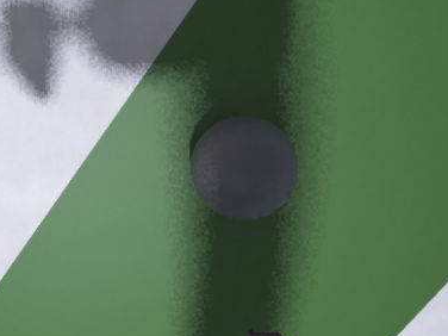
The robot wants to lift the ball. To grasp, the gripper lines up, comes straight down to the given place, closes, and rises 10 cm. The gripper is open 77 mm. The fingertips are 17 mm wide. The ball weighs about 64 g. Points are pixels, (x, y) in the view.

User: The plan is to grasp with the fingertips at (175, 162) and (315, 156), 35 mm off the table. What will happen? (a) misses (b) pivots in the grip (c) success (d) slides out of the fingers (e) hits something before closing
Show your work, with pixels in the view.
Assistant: Way in: clear.
The fingers overlap it by 24 mm from their tips.
Width at the pads: 56 mm
Once gripped, the pads press on it about 10° from head-on.
Weight: about 64 g
Center of mass: (243, 168), 6 mm horizontally from the middle of where it's gripped
The pads can hold that.
Answer: c
